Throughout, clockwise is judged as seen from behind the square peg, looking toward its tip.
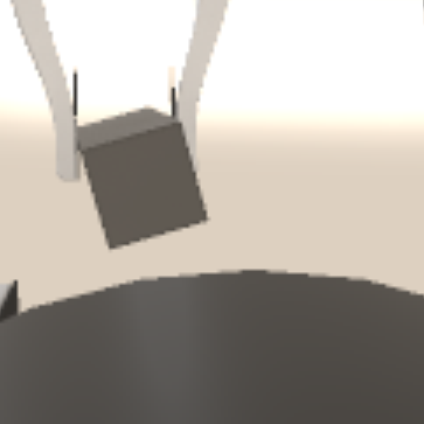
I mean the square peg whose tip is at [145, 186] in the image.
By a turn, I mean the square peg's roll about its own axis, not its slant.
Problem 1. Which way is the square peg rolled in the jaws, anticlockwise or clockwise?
Clockwise
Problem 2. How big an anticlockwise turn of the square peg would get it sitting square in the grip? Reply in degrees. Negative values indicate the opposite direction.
16
